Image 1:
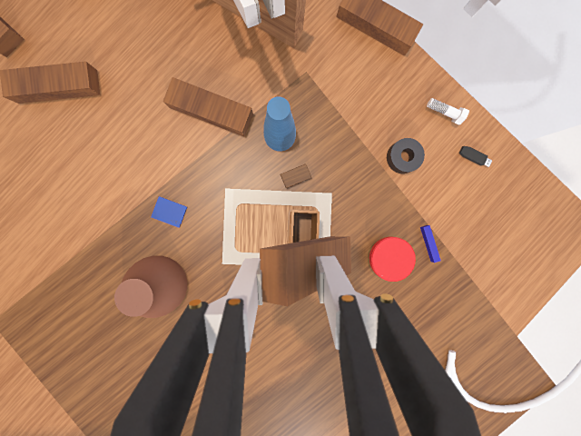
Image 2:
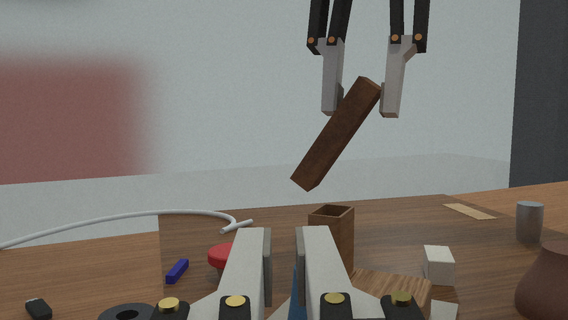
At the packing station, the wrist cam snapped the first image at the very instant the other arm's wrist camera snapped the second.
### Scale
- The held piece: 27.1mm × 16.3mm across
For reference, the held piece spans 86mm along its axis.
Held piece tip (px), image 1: x=340, y=254
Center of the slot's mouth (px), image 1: x=304, y=231
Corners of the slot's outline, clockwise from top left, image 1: x=294, y=212, x=317, y=213, x=315, y=249, x=292, y=248
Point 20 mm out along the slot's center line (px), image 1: x=307, y=232
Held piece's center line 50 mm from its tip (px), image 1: x=308, y=264
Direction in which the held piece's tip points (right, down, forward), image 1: [0.55, -0.02, 0.84]
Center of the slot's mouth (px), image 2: x=331, y=210
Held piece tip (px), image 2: x=304, y=182
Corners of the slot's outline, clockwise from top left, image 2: x=310, y=213, x=326, y=204, x=351, y=206, x=338, y=216
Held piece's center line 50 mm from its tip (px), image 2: x=342, y=126
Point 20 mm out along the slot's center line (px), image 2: x=332, y=181
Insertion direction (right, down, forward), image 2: [0.01, 0.99, 0.14]
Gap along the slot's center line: 14.9 mm
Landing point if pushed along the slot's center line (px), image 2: x=304, y=201
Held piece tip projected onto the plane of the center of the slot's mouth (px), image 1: x=336, y=251
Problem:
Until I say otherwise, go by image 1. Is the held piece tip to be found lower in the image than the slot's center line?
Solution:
Yes
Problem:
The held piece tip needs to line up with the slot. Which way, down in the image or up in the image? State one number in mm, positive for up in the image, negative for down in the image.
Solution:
+17.0
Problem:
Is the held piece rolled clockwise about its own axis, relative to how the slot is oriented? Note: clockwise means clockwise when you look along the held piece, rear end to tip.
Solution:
No
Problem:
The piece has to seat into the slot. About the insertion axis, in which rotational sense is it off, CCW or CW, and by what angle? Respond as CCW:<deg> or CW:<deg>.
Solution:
CCW:4
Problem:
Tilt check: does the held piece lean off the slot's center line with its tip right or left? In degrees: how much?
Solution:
Right, 34°
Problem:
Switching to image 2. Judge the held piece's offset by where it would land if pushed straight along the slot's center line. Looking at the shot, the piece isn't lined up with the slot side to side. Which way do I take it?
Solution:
Right
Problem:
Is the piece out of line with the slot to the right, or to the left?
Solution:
left
